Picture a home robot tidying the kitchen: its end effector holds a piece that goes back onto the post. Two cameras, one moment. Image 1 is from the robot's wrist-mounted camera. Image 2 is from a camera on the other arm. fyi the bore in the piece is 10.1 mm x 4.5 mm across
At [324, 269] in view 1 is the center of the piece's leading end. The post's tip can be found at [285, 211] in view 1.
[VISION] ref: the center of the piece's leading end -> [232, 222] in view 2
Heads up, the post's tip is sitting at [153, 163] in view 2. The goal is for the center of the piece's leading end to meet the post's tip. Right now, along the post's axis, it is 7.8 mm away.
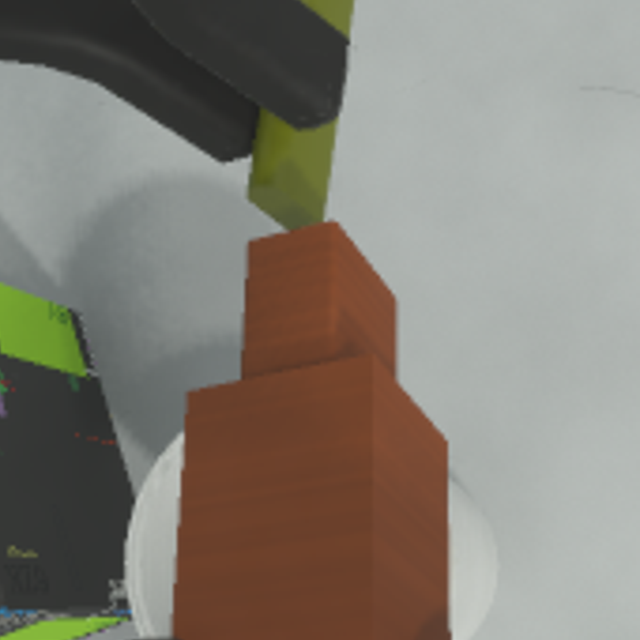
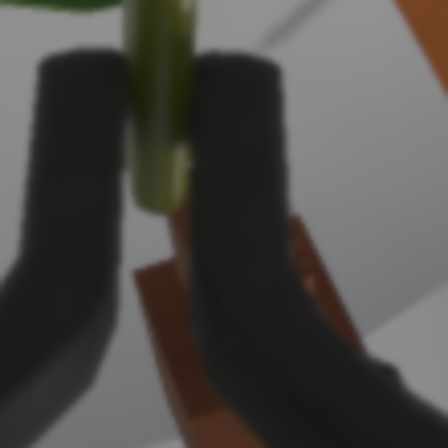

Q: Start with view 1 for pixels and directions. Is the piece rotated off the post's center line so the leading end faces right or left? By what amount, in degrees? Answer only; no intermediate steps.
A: 5 degrees left
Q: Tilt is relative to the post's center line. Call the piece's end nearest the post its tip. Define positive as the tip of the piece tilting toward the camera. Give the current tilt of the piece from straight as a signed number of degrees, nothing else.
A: -6
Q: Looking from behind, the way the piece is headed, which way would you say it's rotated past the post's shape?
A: Clockwise.
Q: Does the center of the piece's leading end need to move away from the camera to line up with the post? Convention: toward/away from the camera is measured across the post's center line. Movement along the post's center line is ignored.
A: yes
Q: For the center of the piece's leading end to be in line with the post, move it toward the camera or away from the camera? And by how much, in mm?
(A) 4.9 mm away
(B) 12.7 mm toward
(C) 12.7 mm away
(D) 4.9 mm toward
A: A
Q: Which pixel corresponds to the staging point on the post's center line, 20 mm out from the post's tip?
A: [255, 408]
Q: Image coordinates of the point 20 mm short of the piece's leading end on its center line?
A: [320, 476]
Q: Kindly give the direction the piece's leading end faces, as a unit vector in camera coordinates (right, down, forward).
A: [0.02, -0.88, 0.47]
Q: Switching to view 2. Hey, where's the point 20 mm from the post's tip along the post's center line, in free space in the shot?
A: [148, 297]
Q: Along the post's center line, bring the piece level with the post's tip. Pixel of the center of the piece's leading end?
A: [238, 166]
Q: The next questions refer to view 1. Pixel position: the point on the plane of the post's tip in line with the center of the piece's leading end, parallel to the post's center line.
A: [334, 192]
